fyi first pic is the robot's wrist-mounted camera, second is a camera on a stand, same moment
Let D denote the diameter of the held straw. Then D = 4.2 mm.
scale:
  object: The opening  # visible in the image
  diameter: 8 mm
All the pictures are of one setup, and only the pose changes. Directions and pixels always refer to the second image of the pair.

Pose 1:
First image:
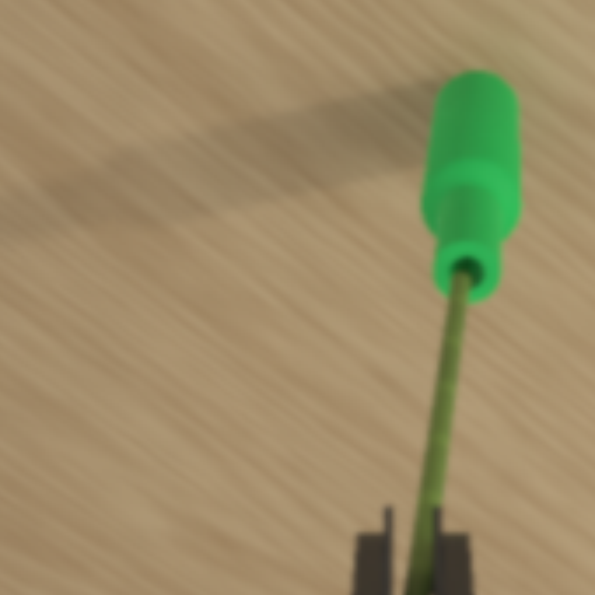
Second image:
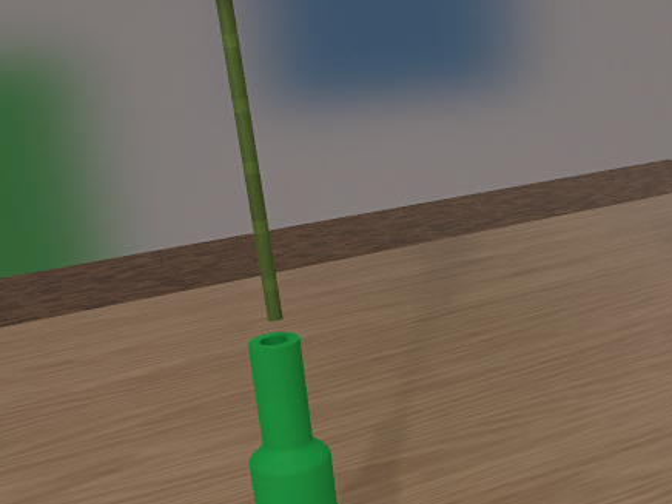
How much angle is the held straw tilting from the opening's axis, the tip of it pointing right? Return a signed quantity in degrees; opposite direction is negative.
1
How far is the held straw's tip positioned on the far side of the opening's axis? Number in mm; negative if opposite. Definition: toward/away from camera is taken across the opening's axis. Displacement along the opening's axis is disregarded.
0.6
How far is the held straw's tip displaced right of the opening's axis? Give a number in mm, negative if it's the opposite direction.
1.3
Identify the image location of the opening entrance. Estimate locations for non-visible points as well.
(273, 340)

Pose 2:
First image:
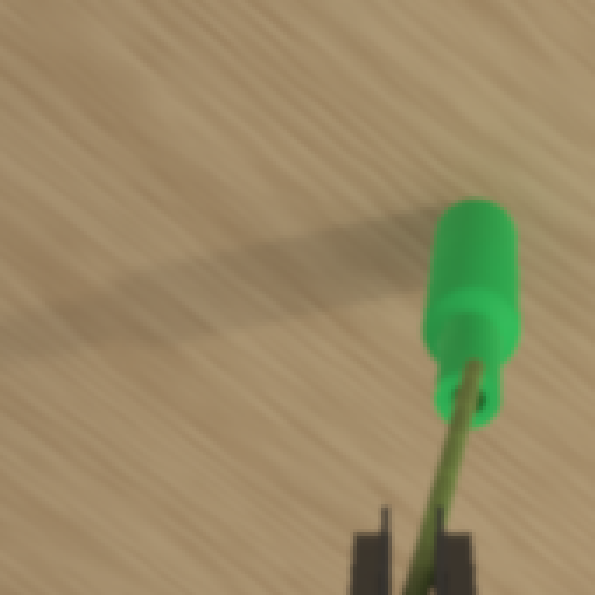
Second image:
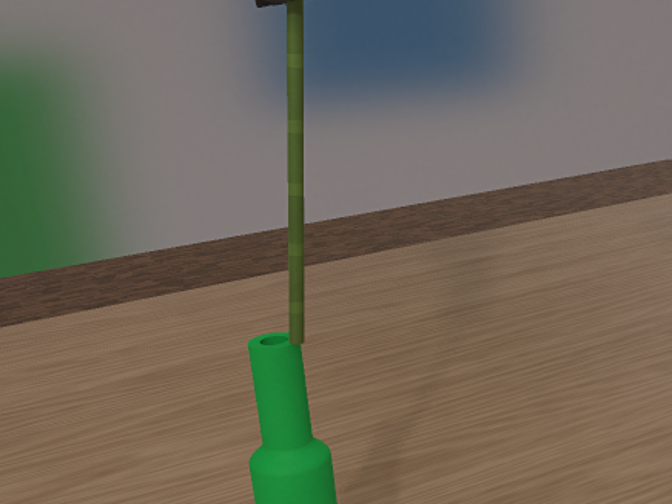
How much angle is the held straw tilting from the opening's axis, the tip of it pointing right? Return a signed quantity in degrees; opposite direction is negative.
-7
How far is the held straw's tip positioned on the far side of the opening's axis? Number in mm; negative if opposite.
-5.4
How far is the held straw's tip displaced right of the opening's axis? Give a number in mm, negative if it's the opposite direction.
6.3
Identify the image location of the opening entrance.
(273, 340)

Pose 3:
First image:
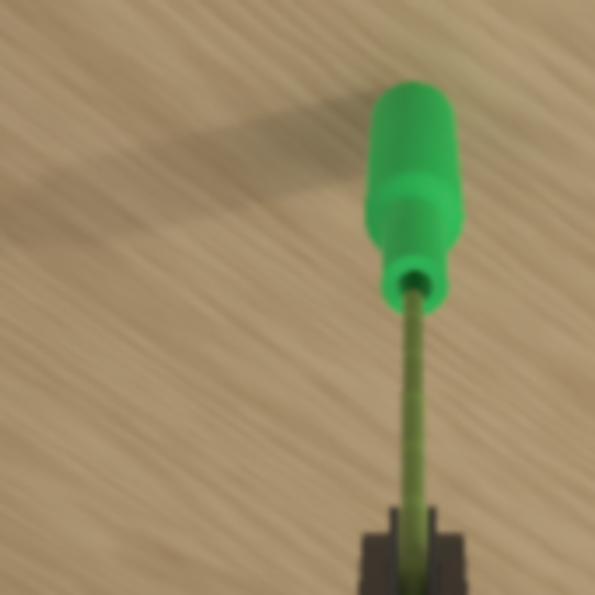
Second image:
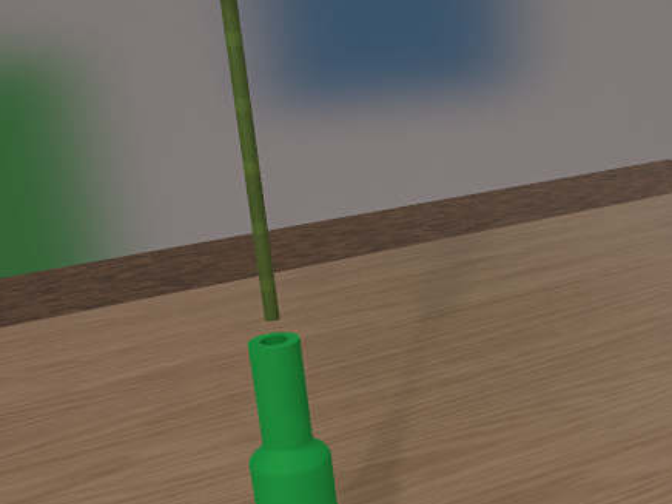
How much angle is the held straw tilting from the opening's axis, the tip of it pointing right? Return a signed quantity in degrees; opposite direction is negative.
0
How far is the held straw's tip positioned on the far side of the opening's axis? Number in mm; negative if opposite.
0.2
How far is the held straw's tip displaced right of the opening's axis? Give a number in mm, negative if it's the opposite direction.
0.4
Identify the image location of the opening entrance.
(273, 340)
